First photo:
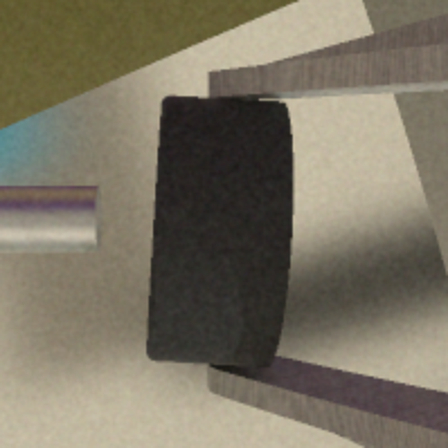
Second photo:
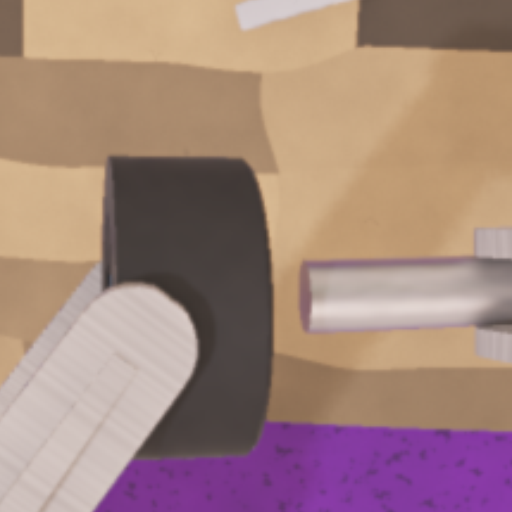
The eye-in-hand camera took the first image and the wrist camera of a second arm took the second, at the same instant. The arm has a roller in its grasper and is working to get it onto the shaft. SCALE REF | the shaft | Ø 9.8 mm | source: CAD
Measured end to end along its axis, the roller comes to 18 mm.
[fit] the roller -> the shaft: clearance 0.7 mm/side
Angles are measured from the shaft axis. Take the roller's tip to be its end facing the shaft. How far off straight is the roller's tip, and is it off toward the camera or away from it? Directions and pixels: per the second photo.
4°, away from the camera
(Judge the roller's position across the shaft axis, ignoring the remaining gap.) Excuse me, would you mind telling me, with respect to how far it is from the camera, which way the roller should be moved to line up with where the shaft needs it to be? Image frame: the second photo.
Farther from the camera
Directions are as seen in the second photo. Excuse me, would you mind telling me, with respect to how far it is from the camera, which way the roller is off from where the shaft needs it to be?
Too near the camera
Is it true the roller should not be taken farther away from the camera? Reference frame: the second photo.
No
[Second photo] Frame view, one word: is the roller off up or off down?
down
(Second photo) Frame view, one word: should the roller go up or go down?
up
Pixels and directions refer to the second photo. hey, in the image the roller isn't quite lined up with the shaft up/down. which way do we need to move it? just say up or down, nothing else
up
